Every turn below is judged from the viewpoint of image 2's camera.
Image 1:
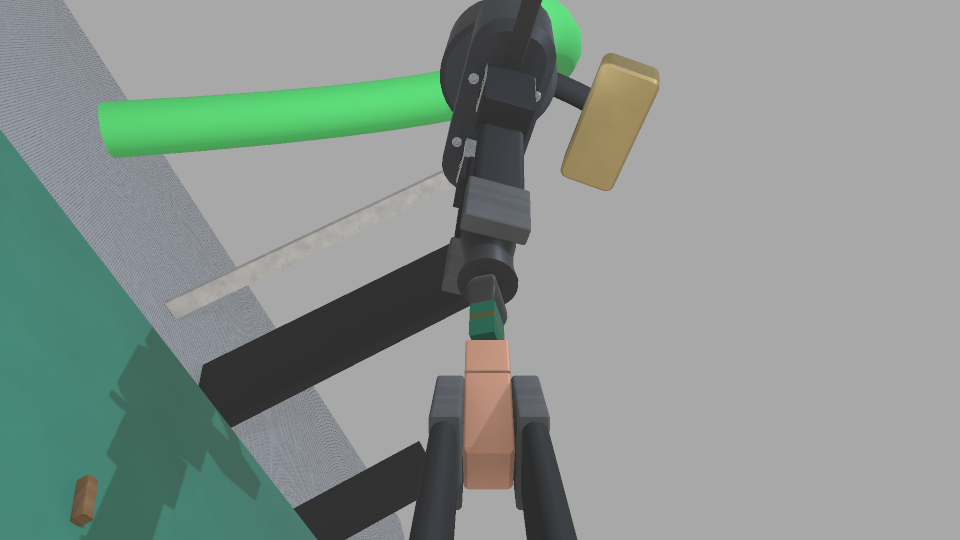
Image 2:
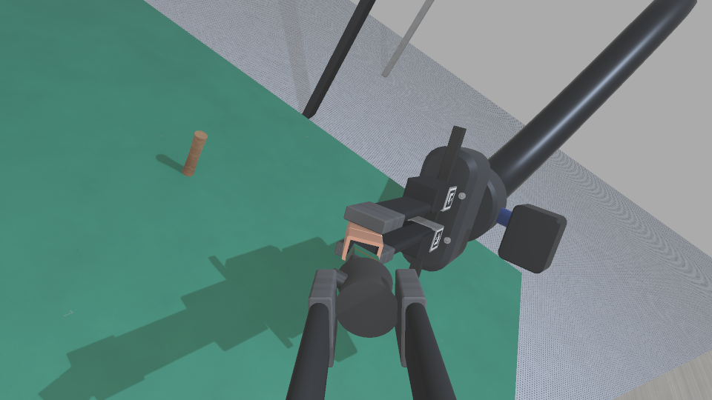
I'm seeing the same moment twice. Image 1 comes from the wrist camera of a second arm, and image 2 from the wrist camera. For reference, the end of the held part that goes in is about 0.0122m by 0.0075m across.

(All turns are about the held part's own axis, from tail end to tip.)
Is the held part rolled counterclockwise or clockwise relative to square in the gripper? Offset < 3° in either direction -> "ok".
clockwise
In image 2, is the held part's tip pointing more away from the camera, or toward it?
away
